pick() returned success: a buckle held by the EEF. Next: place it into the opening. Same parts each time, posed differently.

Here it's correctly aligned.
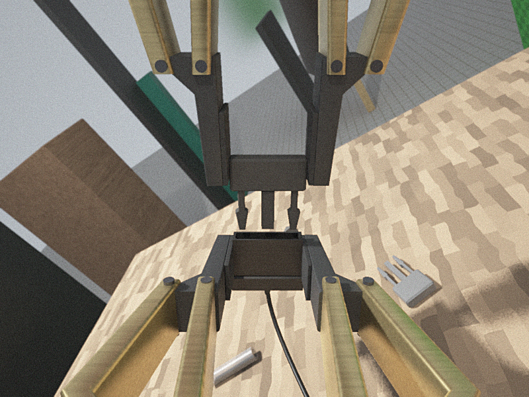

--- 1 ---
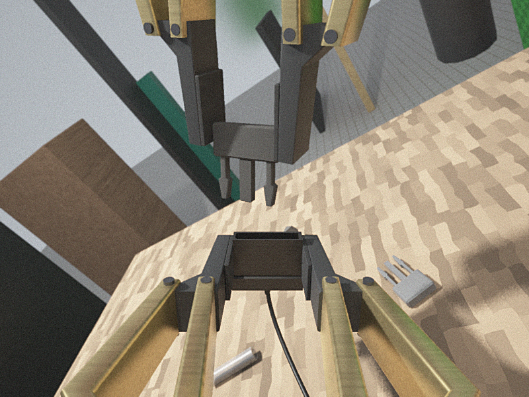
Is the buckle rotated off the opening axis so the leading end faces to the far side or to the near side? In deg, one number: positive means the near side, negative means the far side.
+9

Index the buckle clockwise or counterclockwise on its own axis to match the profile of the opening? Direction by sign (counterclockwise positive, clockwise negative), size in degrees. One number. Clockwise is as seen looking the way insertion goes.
+27

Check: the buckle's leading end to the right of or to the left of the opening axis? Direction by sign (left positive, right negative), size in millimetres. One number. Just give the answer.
+10.0

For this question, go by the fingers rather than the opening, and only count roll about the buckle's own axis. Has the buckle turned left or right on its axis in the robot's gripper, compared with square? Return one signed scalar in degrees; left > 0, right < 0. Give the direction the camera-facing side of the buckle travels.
0

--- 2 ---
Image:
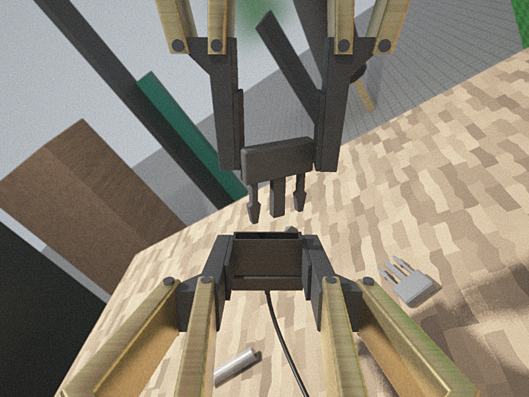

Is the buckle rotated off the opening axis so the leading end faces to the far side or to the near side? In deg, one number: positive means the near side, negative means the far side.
-1

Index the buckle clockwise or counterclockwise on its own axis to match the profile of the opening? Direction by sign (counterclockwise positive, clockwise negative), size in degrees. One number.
-26

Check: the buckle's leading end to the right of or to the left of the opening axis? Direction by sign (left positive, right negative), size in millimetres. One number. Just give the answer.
-4.7

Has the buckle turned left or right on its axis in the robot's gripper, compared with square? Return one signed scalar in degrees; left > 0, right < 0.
-29

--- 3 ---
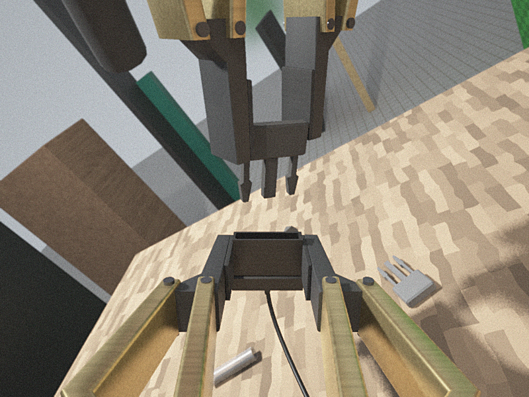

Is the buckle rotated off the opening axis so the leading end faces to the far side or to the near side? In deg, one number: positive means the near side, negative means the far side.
0

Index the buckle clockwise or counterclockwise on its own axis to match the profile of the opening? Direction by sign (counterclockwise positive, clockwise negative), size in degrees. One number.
-23

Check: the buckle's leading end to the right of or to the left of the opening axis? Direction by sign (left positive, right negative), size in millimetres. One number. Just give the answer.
-0.1

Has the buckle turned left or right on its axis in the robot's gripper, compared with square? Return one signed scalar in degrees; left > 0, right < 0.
+19

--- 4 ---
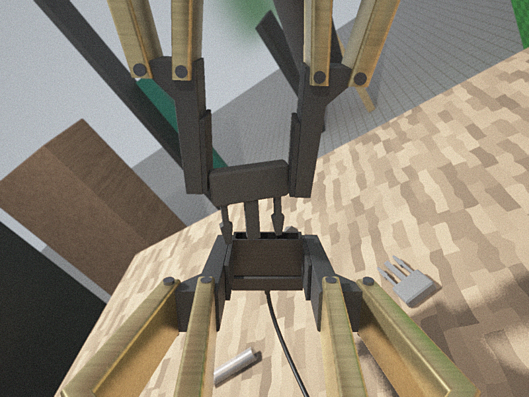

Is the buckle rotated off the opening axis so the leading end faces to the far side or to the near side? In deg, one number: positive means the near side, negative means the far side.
-1

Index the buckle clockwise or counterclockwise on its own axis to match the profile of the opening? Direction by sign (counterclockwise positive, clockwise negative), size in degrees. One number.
-14

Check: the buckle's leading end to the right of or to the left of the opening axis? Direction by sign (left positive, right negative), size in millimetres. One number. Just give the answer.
+7.2

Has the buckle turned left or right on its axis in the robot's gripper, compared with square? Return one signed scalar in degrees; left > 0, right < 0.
-14

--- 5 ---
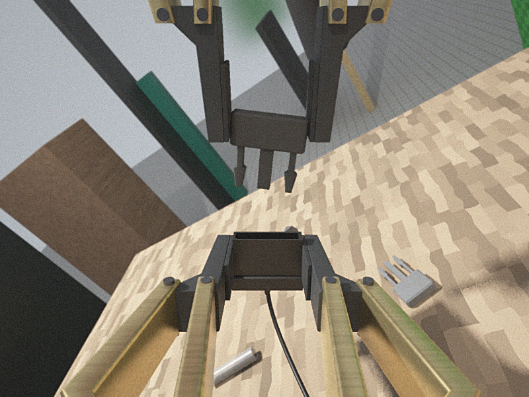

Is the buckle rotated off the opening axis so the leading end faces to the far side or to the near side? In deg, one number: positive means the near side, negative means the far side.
-2

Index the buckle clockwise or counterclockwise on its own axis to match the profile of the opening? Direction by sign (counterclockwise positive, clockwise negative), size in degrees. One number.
+7

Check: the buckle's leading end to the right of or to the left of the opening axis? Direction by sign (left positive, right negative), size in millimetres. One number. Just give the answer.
+2.1

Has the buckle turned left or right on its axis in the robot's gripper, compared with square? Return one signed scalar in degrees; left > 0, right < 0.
+7
